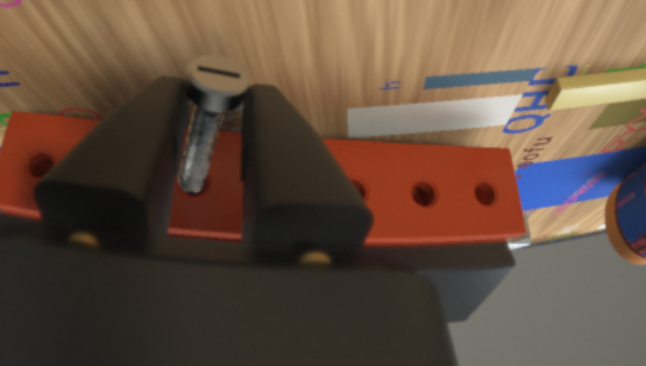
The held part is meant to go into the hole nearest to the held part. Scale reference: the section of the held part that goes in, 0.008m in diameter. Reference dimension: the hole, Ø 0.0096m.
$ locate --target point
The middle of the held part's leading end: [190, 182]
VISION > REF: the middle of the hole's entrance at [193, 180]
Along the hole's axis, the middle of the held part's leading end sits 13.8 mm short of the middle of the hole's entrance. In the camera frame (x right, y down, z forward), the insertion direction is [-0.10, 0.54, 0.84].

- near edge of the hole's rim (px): [194, 194]
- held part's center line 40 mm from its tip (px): [216, 80]
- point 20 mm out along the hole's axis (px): [191, 156]
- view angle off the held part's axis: 39°
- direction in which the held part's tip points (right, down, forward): [-0.25, 0.75, 0.60]
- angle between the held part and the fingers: 86°
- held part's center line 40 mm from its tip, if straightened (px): [185, 118]
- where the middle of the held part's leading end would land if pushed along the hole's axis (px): [191, 197]
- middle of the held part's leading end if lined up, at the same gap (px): [192, 164]

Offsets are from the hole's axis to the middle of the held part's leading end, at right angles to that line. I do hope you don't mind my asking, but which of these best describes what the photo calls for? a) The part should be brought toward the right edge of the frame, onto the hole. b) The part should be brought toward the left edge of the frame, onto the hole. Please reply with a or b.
a

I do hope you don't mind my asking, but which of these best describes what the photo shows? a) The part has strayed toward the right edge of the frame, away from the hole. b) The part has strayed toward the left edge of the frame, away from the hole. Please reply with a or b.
b

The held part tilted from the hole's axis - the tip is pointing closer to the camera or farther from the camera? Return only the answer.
closer

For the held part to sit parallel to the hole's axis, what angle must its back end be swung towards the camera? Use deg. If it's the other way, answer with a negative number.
+17

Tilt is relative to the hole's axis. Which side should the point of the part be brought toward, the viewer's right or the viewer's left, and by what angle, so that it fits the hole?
The viewer's right, 11°

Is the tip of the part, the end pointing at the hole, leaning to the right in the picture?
No

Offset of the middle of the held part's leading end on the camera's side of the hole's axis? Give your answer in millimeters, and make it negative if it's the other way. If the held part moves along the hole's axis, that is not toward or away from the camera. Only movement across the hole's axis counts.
+6

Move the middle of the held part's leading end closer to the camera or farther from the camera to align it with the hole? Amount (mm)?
farther, 6 mm
